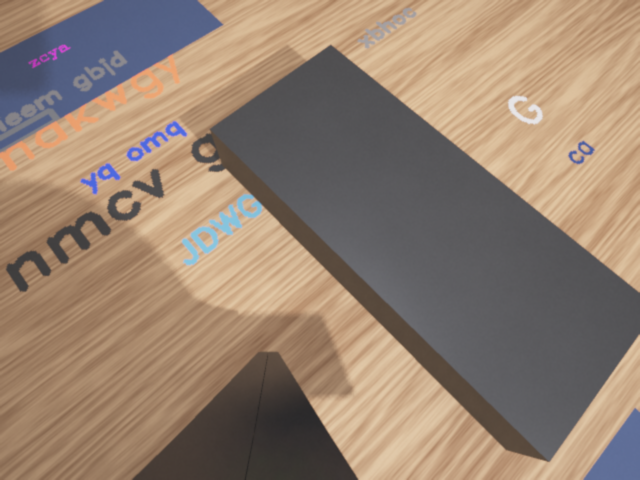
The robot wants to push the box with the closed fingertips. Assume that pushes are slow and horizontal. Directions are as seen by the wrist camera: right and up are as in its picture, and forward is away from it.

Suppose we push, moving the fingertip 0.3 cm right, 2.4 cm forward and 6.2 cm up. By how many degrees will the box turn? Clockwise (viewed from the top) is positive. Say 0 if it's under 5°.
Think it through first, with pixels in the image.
The push goes from [268, 357] to [287, 155].
In the image, it goes mostly up.
The center of mass is at [409, 226]. Projected to the push's height, it's at [413, 220].
The push's line passes left of the center of mass.
Pushing up, left of the center of mass, turns it clockwise.
Answer: 13

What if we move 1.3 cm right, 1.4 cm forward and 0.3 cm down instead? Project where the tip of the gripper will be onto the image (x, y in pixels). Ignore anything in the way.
[314, 353]

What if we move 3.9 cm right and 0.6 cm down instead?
[407, 380]
